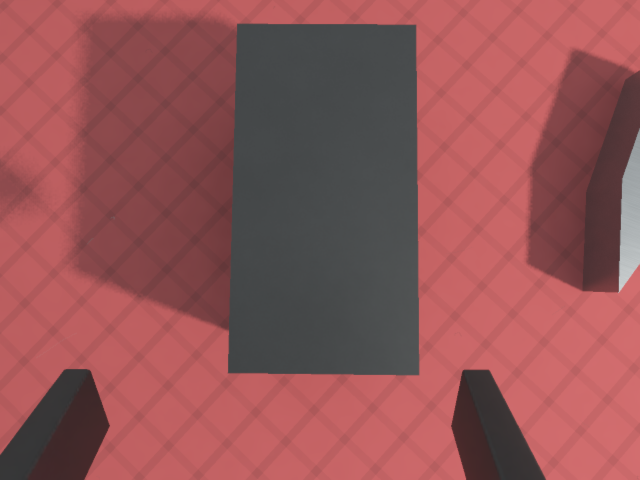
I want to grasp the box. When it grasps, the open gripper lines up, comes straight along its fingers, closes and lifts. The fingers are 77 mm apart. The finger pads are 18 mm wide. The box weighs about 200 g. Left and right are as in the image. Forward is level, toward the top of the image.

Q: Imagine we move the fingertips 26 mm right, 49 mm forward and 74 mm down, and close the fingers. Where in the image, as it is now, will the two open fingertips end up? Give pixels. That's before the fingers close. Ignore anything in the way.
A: [264, 218] and [465, 218]

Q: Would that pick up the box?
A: No
